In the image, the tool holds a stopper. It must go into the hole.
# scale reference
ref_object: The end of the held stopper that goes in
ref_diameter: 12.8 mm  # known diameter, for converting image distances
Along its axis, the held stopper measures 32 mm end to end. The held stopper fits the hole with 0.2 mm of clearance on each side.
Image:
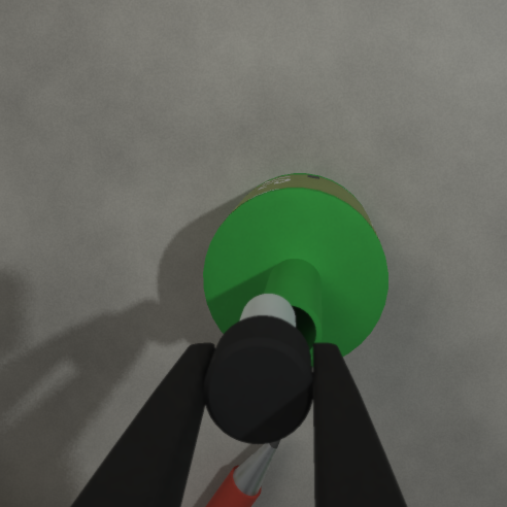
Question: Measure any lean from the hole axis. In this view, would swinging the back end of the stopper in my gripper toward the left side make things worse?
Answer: No
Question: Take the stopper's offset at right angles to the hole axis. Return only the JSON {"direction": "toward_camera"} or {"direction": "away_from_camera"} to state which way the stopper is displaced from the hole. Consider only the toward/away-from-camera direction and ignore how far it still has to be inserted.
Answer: {"direction": "toward_camera"}
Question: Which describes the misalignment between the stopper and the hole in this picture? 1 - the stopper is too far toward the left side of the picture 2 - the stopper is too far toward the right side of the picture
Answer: 1
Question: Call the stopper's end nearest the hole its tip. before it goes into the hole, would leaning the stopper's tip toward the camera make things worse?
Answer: no
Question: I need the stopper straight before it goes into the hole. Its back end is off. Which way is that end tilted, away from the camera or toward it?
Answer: Toward the camera.
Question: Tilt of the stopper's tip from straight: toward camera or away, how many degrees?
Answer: Away, 3.3°
